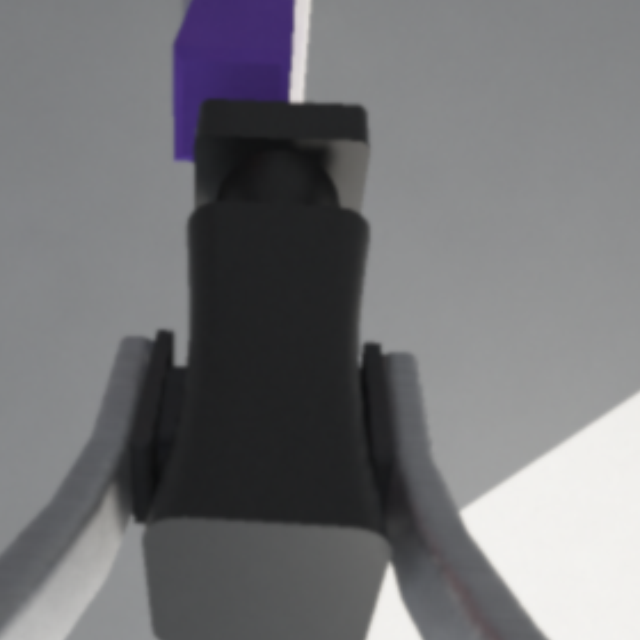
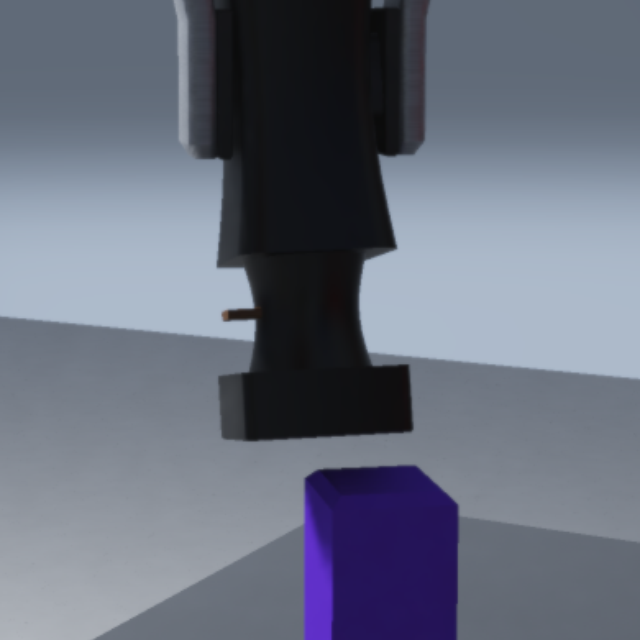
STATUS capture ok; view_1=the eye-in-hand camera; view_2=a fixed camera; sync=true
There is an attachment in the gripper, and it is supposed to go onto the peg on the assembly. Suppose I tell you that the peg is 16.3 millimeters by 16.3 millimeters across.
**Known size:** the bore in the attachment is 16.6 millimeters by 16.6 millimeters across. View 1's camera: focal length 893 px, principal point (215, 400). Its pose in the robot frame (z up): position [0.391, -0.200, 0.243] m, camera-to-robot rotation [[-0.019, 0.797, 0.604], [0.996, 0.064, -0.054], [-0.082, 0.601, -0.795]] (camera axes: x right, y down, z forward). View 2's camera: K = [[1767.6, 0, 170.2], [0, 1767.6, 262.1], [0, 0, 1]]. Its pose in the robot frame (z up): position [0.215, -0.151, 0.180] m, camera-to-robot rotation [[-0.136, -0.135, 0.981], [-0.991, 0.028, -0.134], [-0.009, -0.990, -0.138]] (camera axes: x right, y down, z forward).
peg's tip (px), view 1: (230, 111)
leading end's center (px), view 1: (278, 171)
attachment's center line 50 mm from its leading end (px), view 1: (267, 462)
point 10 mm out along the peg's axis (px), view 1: (224, 138)
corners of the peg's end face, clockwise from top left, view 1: (182, 60), (281, 64), (275, 160), (182, 155)
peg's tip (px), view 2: (379, 479)
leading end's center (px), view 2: (314, 435)
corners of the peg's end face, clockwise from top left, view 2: (318, 469), (415, 464), (444, 490), (341, 495)
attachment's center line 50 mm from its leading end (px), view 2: (292, 63)
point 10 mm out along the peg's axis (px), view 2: (380, 404)
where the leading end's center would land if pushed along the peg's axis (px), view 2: (314, 469)
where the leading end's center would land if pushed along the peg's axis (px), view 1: (279, 158)
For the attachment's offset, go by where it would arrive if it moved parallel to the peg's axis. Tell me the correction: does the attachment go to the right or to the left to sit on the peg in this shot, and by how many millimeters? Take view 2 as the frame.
To the right, 9 millimeters
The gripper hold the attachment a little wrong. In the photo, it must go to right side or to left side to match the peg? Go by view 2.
Right side
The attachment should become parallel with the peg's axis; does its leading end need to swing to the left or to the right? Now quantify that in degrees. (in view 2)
left, 4 degrees
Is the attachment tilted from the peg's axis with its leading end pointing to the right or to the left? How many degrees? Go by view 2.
right, 4 degrees
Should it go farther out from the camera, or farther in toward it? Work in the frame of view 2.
Farther in toward the camera, 5 mm.
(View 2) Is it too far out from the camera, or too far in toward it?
Too far out from the camera, 5 mm.
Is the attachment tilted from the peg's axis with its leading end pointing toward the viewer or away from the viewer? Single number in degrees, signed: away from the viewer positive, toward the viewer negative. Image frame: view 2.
-12
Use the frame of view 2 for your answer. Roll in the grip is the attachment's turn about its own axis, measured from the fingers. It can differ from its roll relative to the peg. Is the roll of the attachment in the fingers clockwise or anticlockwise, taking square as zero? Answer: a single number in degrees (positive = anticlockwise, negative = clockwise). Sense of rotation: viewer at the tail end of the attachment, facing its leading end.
0
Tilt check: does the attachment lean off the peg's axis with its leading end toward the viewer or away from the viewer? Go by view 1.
toward
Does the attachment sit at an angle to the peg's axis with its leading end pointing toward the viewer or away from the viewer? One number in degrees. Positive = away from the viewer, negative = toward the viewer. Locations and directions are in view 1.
-13
